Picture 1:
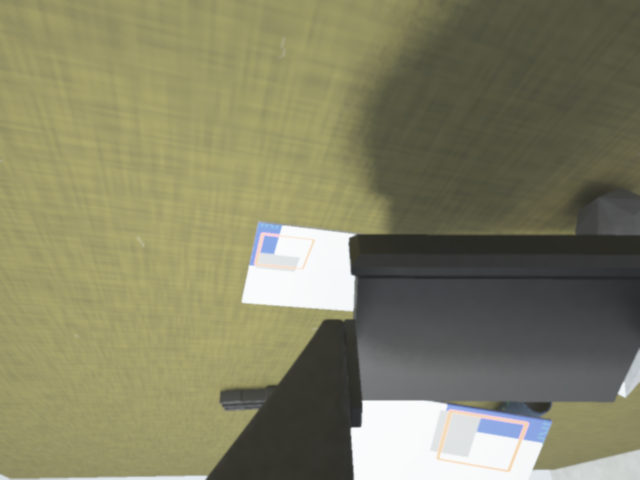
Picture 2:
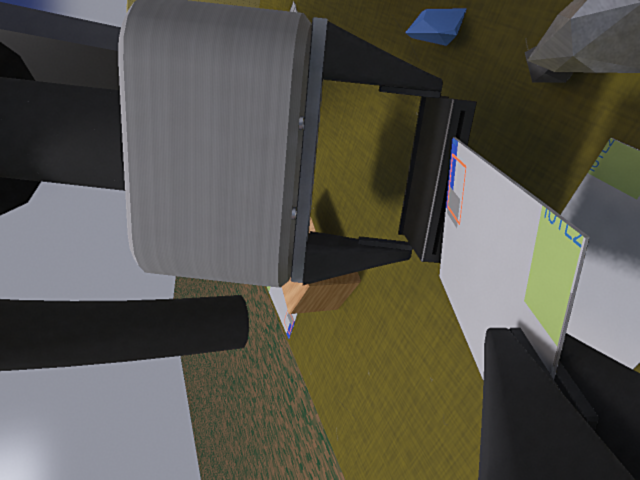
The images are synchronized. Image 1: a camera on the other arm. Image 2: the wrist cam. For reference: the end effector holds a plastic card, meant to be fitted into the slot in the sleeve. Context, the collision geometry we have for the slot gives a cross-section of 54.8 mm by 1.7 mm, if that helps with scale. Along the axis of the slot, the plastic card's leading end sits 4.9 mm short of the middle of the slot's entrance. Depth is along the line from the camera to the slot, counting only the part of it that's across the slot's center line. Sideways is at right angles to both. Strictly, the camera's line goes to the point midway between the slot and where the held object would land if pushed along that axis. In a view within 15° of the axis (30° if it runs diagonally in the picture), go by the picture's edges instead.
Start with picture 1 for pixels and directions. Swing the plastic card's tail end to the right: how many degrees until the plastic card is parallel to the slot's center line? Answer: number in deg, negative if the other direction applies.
2.6
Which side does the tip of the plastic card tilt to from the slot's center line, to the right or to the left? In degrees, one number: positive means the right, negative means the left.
2.6
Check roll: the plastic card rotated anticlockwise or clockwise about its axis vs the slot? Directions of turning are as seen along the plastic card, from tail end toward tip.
anticlockwise
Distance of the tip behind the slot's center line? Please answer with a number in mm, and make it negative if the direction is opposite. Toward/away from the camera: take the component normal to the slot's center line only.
-3.6
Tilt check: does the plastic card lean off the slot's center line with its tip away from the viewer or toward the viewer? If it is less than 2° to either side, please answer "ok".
away
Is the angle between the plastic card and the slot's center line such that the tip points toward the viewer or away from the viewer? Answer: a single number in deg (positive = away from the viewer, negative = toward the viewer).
5.8
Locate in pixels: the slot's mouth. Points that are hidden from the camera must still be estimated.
[476, 387]
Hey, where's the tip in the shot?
[440, 401]
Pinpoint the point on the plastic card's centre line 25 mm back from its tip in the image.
[423, 469]
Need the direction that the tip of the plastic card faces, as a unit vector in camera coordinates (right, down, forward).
[0.08, -0.91, -0.41]
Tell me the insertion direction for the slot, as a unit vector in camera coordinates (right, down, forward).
[0.00, -0.88, -0.47]
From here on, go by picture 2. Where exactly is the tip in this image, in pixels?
[446, 211]
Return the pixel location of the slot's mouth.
[447, 186]
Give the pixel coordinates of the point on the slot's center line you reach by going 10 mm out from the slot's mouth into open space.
[456, 192]
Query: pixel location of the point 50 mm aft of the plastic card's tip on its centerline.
[489, 277]
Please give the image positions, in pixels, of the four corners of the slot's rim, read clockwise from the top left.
[460, 112], [465, 112], [436, 253], [432, 253]
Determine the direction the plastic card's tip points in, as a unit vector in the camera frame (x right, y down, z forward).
[0.05, -0.39, 0.92]
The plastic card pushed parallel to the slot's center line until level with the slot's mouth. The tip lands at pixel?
[442, 208]
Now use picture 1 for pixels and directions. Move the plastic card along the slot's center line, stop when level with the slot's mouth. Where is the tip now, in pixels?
[443, 388]
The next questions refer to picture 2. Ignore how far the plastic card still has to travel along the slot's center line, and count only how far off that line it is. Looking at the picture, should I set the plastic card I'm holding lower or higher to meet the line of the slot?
higher
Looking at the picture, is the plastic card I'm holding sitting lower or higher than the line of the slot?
lower
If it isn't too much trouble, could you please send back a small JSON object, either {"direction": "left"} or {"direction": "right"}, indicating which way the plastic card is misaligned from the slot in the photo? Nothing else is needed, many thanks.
{"direction": "left"}
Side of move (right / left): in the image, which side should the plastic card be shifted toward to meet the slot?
Right
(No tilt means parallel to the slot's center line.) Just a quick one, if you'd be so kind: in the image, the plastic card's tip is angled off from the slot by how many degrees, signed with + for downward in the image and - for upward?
-4.2°
